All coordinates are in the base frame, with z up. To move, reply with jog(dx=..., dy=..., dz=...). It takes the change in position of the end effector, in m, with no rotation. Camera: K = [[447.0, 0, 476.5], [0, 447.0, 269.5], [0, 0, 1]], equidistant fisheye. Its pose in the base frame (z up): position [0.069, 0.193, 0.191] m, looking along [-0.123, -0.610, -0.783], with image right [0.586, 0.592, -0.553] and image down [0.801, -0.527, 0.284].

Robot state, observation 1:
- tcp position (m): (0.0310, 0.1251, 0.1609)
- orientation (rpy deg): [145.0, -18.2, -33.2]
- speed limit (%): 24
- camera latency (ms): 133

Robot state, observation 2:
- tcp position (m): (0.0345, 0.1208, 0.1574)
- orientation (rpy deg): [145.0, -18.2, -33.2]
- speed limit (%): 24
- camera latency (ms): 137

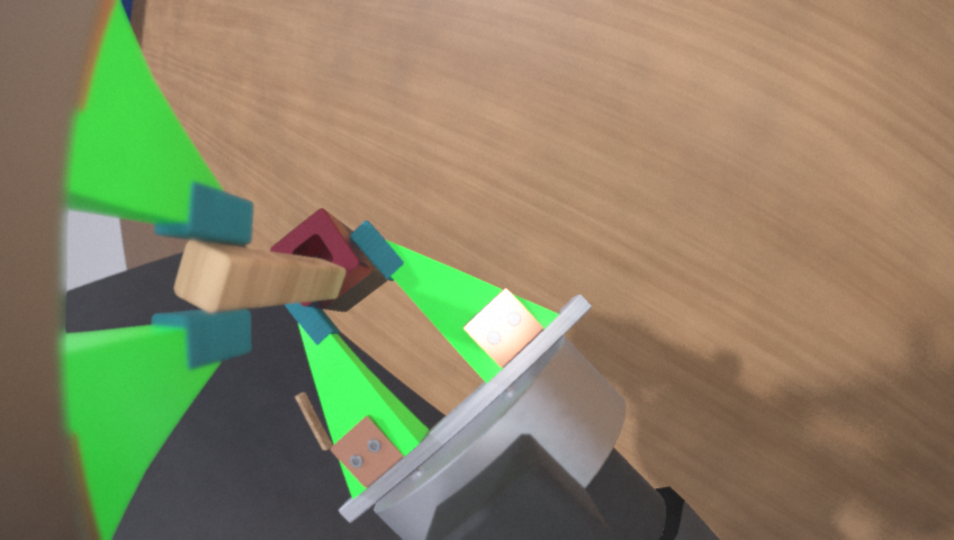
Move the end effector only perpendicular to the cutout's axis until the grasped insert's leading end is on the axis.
jog(dx=-0.0092, dy=-0.0005, dz=0.0004)
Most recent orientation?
[145.0, -18.2, -33.2]
